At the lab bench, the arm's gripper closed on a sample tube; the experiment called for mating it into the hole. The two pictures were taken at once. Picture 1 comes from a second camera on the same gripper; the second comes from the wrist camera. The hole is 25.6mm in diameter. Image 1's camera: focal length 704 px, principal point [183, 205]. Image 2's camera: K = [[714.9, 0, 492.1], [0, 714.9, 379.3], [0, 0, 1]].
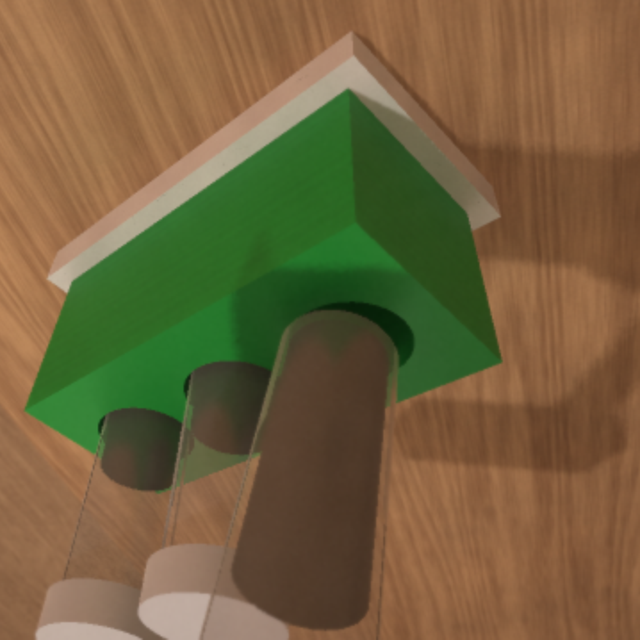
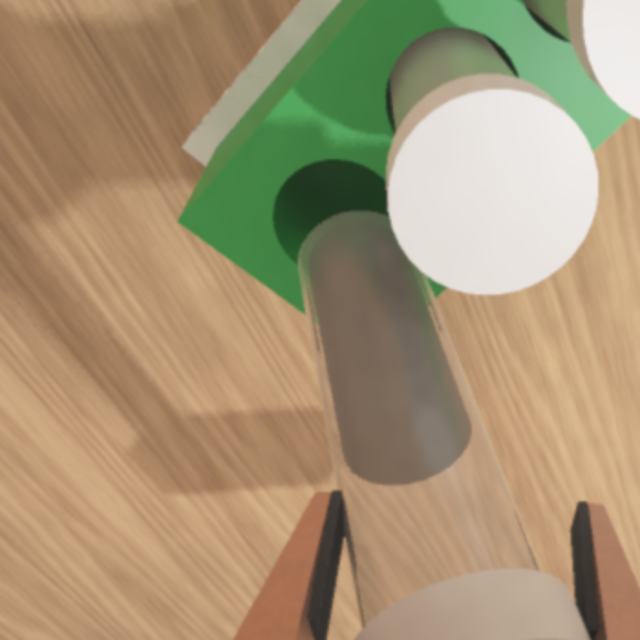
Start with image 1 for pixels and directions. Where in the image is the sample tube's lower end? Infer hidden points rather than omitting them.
[338, 352]
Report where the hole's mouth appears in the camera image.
[350, 343]
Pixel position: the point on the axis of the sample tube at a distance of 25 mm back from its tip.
[321, 452]
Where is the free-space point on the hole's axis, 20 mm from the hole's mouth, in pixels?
[354, 426]
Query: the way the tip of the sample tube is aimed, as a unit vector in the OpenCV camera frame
[0.29, -0.51, 0.81]
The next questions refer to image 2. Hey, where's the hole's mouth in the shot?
[339, 222]
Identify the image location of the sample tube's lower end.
[357, 260]
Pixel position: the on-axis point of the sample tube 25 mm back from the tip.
[380, 340]
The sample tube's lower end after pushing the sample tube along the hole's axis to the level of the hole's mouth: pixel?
[357, 245]
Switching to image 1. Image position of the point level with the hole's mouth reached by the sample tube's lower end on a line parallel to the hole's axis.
[338, 325]
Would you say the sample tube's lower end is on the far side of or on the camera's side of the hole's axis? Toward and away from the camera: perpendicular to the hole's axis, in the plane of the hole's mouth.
camera's side
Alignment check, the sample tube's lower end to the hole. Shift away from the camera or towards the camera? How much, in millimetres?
5 mm away
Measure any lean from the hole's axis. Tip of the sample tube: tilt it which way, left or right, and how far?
7° to the left
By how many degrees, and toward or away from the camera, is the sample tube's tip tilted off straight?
10 degrees, away from the camera.
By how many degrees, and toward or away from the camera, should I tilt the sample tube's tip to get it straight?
10 degrees, toward the camera.
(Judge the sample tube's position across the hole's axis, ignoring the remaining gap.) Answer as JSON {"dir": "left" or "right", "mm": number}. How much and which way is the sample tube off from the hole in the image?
{"dir": "left", "mm": 3}
